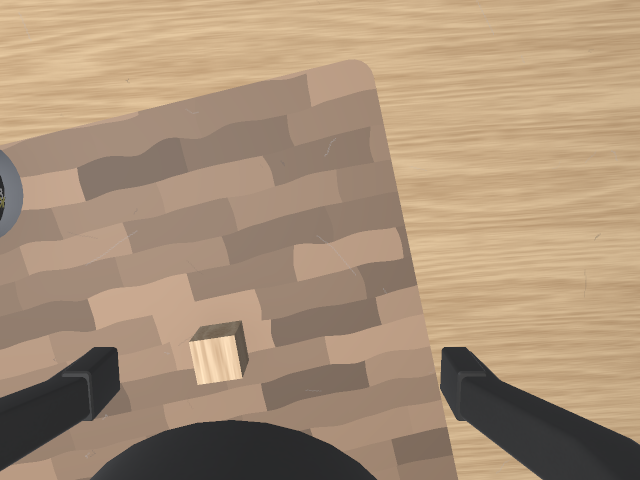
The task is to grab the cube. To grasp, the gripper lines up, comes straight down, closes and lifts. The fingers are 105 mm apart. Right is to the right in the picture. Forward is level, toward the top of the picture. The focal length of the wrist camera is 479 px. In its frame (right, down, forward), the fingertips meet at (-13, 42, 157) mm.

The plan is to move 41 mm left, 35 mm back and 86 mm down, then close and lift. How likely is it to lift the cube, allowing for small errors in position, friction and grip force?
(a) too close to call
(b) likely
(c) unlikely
b
